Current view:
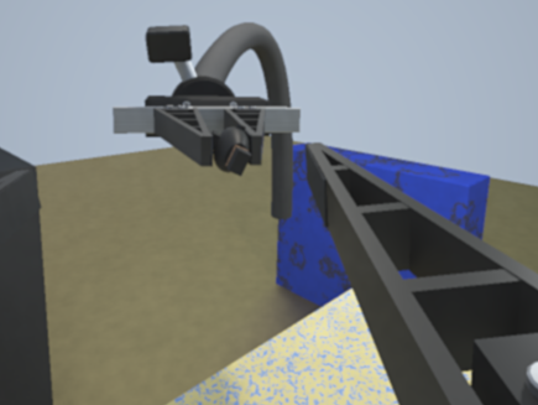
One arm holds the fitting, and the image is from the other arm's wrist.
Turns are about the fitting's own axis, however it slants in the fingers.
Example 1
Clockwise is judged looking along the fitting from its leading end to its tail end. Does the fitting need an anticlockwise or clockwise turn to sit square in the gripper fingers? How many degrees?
25° anticlockwise
